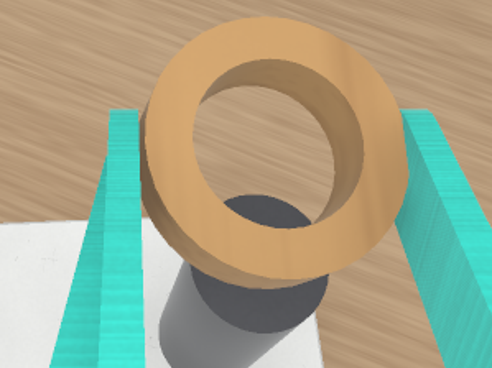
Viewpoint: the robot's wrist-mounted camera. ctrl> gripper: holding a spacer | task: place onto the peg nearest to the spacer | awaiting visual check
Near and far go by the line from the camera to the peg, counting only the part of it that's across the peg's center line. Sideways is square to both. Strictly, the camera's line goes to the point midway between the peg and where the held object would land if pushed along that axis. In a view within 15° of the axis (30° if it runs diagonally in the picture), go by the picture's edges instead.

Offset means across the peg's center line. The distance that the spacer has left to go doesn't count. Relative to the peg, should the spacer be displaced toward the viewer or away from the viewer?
Toward the viewer

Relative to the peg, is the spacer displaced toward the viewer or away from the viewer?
Away from the viewer

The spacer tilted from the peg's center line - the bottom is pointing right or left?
left

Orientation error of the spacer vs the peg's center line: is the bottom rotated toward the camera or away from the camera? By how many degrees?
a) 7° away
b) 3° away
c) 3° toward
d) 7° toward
b

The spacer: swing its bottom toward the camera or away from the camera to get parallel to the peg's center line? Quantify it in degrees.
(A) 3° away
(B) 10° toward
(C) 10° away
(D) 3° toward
D
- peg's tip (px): [259, 261]
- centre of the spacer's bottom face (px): [256, 161]
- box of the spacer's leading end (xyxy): [134, 47, 376, 288]
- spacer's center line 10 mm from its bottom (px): [273, 145]
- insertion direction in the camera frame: [-0.04, 0.46, 0.88]
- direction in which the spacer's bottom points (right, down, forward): [-0.11, 0.36, 0.93]
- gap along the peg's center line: 4 mm
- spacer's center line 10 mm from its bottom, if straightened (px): [268, 138]
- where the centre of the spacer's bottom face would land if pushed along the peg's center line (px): [252, 169]
